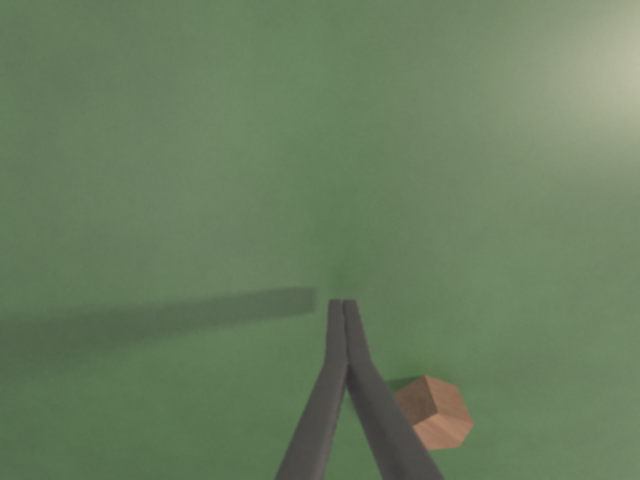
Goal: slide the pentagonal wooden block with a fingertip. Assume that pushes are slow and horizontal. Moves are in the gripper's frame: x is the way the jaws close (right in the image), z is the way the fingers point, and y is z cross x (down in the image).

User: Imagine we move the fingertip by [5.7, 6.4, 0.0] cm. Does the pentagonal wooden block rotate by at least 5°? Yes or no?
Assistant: Yes

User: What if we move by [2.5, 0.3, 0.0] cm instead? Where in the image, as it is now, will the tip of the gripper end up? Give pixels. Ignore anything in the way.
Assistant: [399, 320]
